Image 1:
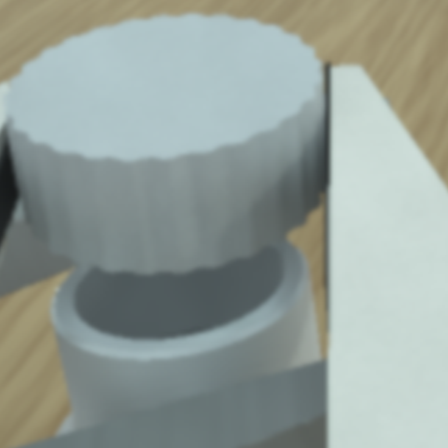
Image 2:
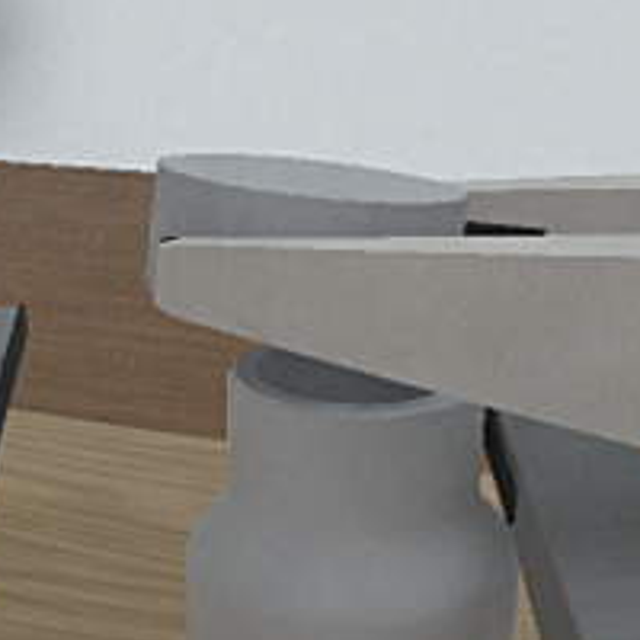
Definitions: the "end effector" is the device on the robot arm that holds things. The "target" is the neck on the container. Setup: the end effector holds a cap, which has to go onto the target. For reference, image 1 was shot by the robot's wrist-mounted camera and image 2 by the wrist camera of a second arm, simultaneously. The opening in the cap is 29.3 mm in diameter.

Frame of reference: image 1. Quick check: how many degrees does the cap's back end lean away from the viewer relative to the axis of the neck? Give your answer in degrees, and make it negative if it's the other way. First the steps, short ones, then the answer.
If it were straight, the cap would be seen about 65° from end-on
It's seen about 59° from end-on
Its back end leans 65 - 59 = 6° toward the viewer, so its bottom points away from the viewer
Final answer: -6

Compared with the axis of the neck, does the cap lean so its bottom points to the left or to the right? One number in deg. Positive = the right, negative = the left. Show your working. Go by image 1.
Bottom at [176, 186]
10 mm back along its center line: [166, 104]
If it were straight, that would be at [161, 100]
The difference has a component of 4.1 px to the right
At about 9.53 px/mm, that's 4.1 / 9.53 = 0.4 mm
Its back end leans asin(0.4 / 10) = 2° that way, so its bottom points to the left
Final answer: -2

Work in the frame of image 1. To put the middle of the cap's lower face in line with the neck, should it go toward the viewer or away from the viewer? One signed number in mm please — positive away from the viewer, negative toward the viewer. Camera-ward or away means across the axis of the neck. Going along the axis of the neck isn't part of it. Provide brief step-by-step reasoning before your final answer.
Image 1: bottom at [176, 186], neck at [179, 281]
Image 2: bottom at [299, 294], neck at [357, 368]
Let g be the gap along the axis, d the offset away from image 1's camera, and s the offset to the right in image 1
s ≈ 1.5 mm
In image 1 it looks 10.1 mm out along the axis: 0.88 g + 0.48 d = 10.1
In image 2 it looks -6.4 mm across the axis (right is positive): -0.98 d - 0.2 s = -6.4
Solving: g = 8.1 mm, d = 6.2 mm
Final answer: -6.2
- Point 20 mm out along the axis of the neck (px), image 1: [148, 107]
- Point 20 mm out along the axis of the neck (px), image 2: [361, 187]
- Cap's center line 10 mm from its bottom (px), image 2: [309, 202]
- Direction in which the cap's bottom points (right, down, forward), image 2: [-0.11, 0.99, 0.08]
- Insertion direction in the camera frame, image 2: [-0.01, 0.99, 0.14]
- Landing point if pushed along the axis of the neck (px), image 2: [298, 366]
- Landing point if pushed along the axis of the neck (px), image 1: [188, 251]

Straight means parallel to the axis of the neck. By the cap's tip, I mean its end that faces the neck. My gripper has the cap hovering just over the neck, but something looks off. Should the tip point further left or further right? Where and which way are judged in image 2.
Further right.

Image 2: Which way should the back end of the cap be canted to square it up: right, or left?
It should be canted left.
